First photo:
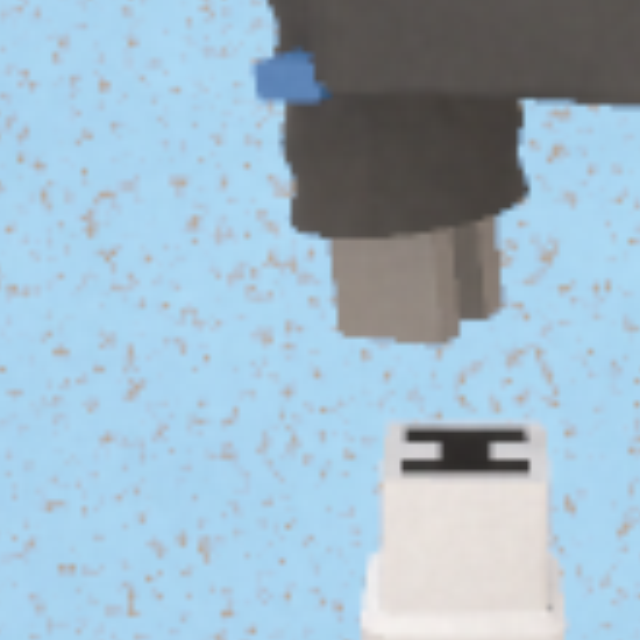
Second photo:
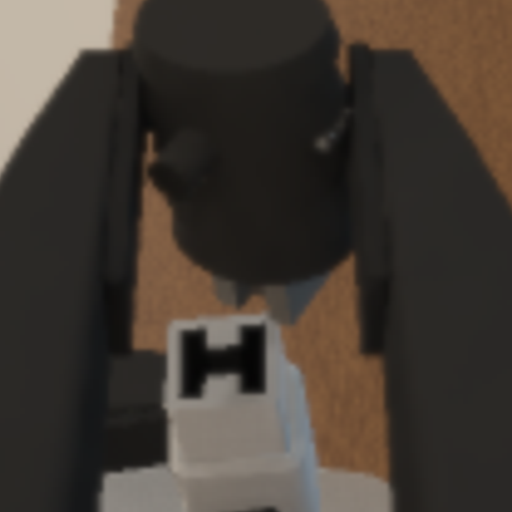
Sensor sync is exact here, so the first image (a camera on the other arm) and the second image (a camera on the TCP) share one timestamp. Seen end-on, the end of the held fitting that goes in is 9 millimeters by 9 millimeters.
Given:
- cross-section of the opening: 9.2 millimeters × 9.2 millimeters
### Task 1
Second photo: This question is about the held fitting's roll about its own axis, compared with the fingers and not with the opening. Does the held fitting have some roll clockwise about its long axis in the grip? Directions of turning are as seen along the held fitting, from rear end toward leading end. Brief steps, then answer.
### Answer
Across its leading end, its midline runs from [241, 275] to [312, 299]
Square in the fingers, that would run from [235, 291] to [317, 283]
So it's rolled about 31° clockwise
So: yes
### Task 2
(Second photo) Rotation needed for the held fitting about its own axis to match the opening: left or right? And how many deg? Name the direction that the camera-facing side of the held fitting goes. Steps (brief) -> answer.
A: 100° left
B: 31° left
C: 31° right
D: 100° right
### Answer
Across its leading end, its midline runs from [241, 275] to [312, 299]
Matched to the opening, that would run from [235, 291] to [317, 284]
So it's rolled about 31° left
So: C
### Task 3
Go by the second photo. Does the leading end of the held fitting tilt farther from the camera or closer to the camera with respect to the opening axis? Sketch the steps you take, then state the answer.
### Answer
If it were straight, the held fitting would be seen about 39° from end-on
It's seen about 44° from end-on
Its rear end leans 44 - 39 = 5° farther from the camera, so its leading end points closer to the camera
So: closer
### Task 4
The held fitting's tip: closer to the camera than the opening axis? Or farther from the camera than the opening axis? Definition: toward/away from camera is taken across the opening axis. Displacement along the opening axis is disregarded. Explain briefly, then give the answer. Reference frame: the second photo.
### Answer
The second photo: leading end at [276, 287], opening at [222, 360]
The first photo: leading end at [422, 323], opening at [465, 450]
Let g be the gap along the axis, d the offset away from the second photo's camera, and s the offset to the right in the second photo
s ≈ 7.2 mm
In the second photo it looks 6.1 mm out along the axis: 0.6 g + 0.8 d - 0.03 s = 6.1
In the first photo it looks 9.5 mm out along the axis: 0.93 g - 0.06 d + 0.36 s = 9.5
Solving: g = 7.6 mm, d = 2.2 mm
So: farther
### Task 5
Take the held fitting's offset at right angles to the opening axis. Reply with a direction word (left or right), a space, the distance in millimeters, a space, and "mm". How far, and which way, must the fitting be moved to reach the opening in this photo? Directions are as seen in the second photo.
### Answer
left 7.2 mm
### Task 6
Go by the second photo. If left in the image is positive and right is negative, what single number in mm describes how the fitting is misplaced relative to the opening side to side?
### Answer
-7.2 mm
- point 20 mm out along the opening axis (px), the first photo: [469, 181]
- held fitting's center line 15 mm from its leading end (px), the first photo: [403, 128]
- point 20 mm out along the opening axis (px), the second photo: [193, 241]
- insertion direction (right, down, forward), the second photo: [0.12, 0.79, 0.59]
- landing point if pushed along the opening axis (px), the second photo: [284, 330]
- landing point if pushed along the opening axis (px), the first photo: [421, 417]
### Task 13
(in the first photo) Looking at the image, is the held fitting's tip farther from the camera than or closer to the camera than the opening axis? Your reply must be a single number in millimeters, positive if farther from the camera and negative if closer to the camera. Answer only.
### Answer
6.8
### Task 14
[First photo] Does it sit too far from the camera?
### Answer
Yes.
